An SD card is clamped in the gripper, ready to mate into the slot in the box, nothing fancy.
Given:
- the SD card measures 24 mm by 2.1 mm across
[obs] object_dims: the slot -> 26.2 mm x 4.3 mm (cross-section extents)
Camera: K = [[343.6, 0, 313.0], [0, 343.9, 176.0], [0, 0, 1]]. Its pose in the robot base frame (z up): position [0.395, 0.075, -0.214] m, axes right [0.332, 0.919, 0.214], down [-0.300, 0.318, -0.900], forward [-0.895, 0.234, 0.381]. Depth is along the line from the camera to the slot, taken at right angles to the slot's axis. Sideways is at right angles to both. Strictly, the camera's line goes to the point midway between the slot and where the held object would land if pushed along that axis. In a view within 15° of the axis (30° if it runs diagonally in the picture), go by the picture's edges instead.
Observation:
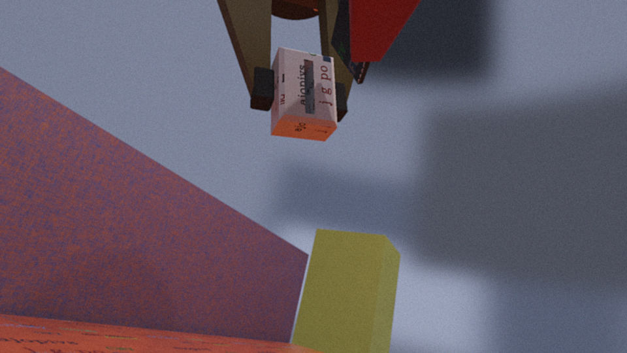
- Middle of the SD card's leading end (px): [346, 63]
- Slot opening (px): [309, 86]
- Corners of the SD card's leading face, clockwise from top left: [330, 43], [335, 42], [362, 83], [357, 84]
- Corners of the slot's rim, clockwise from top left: [303, 59], [313, 60], [315, 114], [305, 113]
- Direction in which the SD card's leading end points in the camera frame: [-0.14, 0.51, 0.85]
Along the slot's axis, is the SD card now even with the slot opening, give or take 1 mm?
No
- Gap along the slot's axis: 16 mm
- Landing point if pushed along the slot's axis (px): [330, 85]
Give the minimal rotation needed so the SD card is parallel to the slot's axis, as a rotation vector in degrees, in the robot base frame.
[0, 9, 13]
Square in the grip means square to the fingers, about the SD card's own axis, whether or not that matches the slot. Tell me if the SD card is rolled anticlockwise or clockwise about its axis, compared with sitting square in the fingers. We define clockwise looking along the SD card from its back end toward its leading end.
Anticlockwise
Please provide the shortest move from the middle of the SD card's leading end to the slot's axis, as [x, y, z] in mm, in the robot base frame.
[0.0, -8.9, -4.9]
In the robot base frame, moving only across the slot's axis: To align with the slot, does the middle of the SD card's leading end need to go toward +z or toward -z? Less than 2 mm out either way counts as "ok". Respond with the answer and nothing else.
-z
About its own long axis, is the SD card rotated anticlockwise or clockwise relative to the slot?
Anticlockwise
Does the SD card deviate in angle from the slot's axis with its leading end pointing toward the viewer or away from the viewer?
Toward
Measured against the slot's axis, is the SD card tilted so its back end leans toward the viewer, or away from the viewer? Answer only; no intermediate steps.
Away
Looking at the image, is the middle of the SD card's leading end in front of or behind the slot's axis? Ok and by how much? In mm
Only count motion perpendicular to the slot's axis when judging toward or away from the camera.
Behind, 7 mm
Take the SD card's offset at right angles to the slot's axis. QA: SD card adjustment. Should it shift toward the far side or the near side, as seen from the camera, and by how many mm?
Near side, 7 mm
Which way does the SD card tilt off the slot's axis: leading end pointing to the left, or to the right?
Right
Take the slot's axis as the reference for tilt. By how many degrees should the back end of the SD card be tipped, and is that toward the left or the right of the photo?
15°, toward the right.
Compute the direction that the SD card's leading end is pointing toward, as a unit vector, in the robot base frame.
[-0.96, 0.23, -0.17]
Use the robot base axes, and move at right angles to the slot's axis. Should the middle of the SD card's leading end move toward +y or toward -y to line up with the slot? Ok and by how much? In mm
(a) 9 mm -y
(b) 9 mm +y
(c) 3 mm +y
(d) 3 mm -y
a
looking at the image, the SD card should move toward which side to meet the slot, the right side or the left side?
the left side
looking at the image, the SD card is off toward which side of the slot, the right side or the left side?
the right side
